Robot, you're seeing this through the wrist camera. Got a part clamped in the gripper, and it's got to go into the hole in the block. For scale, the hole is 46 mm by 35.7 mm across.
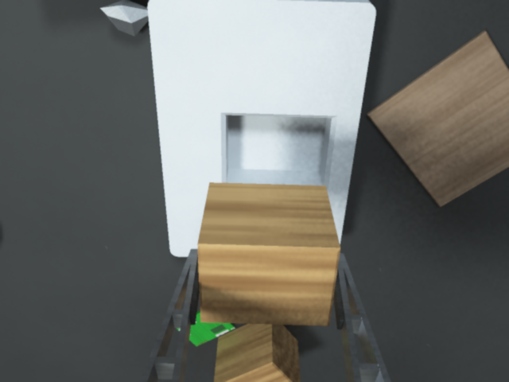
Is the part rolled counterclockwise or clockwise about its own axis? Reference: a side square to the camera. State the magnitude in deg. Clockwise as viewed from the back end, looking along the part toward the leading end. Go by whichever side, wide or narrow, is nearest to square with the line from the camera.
clockwise, 2.8 degrees
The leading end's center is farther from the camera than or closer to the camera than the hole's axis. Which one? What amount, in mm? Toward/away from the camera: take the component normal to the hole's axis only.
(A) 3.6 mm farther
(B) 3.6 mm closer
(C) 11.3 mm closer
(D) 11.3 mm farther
A
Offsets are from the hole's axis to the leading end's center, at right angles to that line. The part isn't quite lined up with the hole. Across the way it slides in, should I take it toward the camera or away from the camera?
toward
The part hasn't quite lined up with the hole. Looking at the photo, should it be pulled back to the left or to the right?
It should be pulled back to the right.
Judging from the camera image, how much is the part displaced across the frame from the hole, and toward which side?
5.1 mm toward the left
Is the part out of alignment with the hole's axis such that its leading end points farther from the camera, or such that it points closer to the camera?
farther
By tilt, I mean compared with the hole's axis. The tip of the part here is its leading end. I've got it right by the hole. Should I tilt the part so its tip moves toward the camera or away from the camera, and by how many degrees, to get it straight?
Tip toward the camera, 2.7°
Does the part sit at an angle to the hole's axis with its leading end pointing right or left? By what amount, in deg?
left, 0.3 degrees
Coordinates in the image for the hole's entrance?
(276,155)
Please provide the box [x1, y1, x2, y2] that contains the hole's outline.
[225, 116, 332, 189]
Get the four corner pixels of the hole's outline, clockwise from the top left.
(225,116), (332,120), (323,189), (226,187)
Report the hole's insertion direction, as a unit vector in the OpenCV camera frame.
[0.02, -0.54, 0.84]
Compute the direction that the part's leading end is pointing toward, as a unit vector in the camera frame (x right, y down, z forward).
[0.01, -0.50, 0.86]
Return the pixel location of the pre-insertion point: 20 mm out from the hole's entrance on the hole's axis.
(277,178)
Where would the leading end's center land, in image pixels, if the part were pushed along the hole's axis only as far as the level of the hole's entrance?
(265,162)
